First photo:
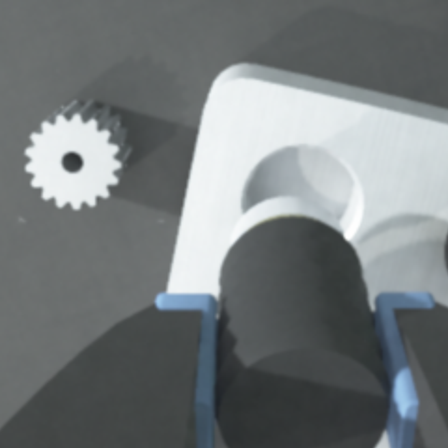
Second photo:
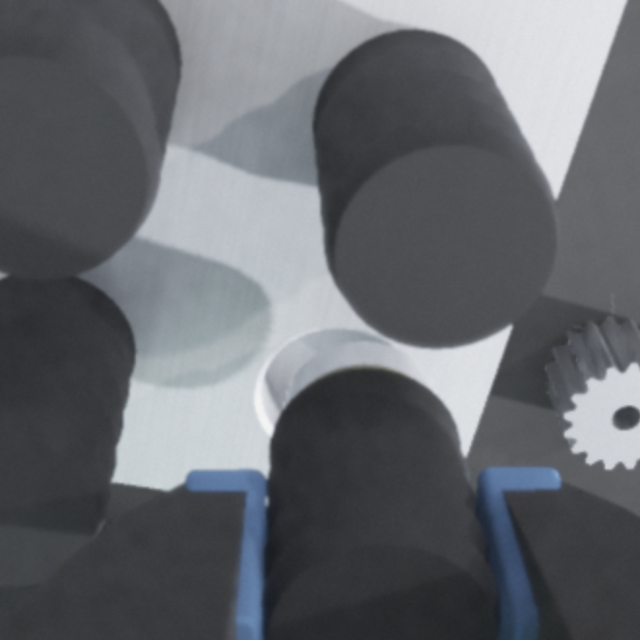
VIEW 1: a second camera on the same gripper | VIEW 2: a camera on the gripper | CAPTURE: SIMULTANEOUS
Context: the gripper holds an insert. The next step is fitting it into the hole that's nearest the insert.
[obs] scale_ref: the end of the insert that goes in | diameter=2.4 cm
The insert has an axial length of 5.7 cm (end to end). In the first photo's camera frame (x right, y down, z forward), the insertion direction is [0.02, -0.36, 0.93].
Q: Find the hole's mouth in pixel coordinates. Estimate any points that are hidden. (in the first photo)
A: (302, 203)

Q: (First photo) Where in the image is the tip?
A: (287, 247)

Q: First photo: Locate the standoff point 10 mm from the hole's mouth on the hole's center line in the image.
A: (303, 218)

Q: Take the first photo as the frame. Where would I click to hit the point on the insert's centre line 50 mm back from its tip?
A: (301, 390)

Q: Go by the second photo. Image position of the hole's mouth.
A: (335, 396)

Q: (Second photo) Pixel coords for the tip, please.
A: (360, 410)

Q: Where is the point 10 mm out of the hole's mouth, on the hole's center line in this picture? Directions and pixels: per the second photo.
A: (338, 430)

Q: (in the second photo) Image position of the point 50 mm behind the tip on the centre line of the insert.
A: (378, 601)

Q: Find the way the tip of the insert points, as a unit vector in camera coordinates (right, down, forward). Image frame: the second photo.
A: [0.00, -0.46, 0.89]

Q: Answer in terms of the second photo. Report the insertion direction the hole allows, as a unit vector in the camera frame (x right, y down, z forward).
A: [-0.03, -0.55, 0.84]

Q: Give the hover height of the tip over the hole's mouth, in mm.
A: 12.9 mm

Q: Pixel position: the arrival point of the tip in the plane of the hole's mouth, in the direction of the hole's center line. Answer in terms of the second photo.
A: (355, 367)

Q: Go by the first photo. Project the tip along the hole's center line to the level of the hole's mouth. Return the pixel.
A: (286, 227)

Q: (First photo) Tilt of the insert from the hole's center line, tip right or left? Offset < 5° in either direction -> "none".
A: none

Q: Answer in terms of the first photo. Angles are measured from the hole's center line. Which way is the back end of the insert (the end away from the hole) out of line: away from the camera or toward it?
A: Away from the camera

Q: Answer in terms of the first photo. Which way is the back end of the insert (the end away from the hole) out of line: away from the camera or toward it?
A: Away from the camera

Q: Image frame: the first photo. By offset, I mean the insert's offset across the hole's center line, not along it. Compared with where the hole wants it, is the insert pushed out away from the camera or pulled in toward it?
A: Pushed out

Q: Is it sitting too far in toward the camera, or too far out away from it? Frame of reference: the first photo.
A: Too far out away from it

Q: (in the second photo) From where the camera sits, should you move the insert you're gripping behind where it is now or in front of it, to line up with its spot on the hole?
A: Behind

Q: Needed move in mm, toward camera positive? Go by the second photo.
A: -5.1 mm

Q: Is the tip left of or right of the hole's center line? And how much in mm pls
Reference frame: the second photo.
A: right, 3.8 mm
